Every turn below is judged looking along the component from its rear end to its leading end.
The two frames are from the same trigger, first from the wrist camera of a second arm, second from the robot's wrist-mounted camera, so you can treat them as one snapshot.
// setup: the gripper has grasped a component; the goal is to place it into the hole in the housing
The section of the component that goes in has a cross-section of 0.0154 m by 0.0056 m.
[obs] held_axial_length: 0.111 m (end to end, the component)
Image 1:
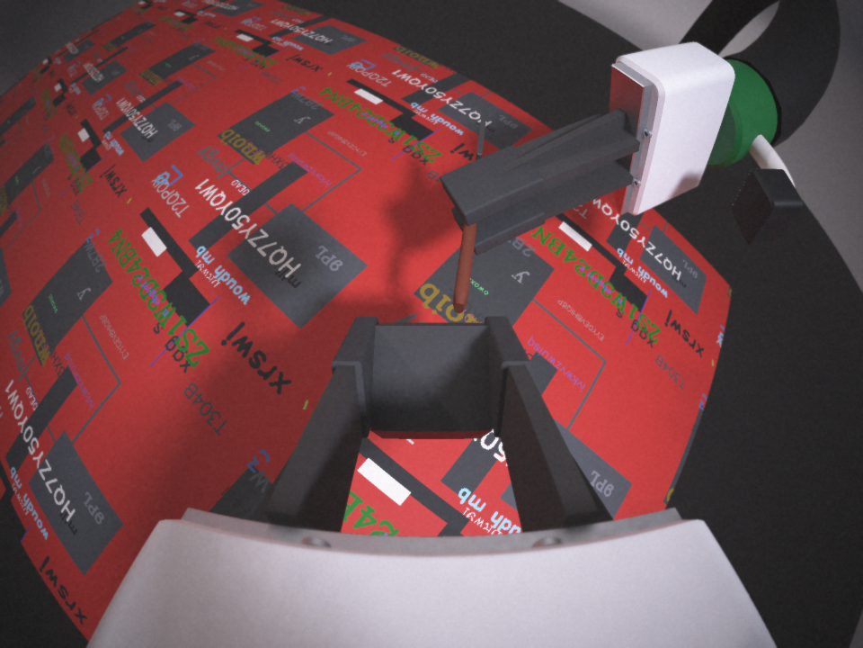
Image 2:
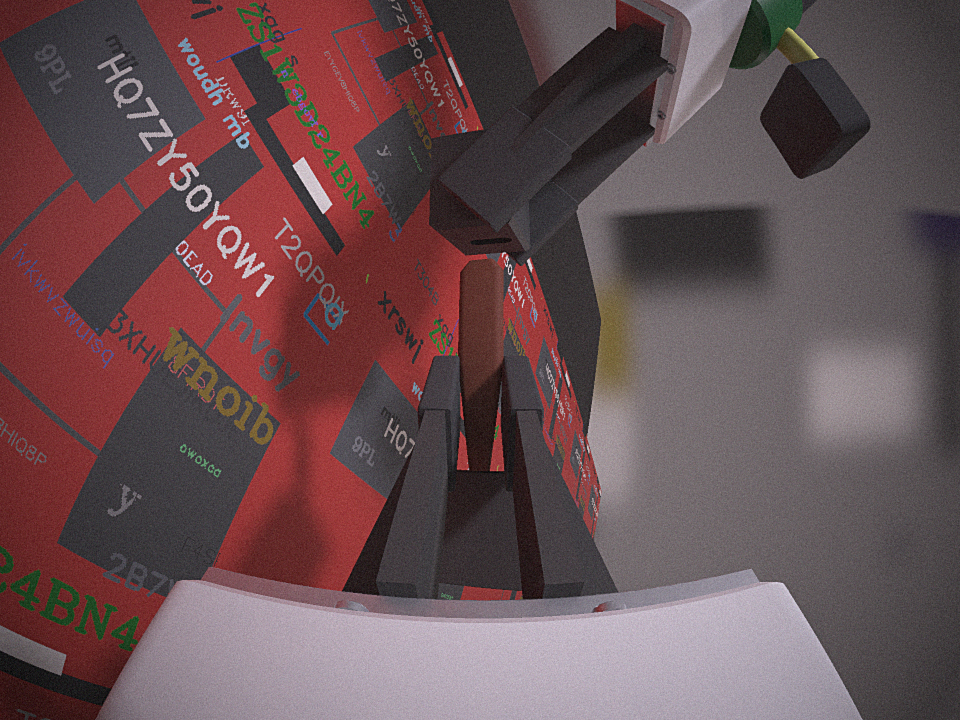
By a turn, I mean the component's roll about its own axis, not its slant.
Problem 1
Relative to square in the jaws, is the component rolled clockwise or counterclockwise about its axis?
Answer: Counterclockwise
